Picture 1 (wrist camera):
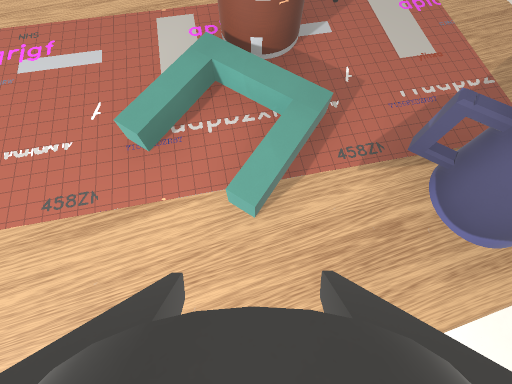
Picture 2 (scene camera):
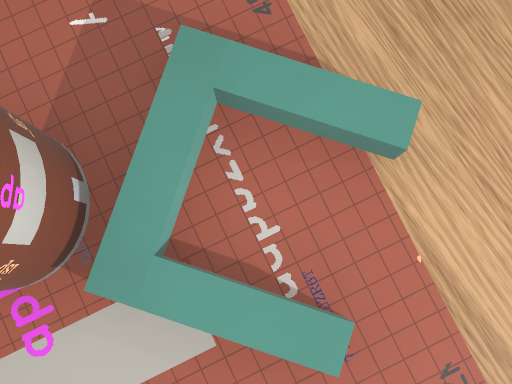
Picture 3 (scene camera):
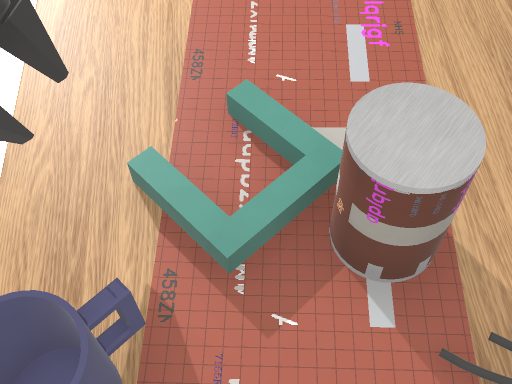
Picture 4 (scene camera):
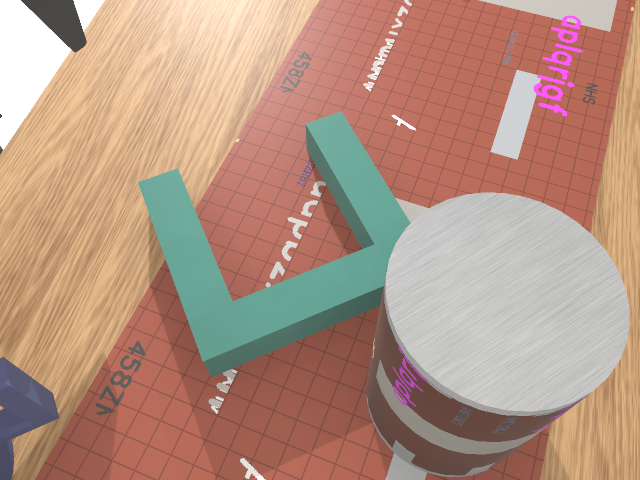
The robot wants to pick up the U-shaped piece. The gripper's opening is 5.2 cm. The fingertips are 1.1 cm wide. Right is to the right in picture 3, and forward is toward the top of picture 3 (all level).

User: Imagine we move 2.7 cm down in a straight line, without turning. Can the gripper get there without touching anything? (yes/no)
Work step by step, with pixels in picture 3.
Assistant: Path of the gripper's tip: [47, 108] to [59, 134]
Height above the table: 6.8 cm to 4.1 cm
Nothing is in the way.
Answer: yes
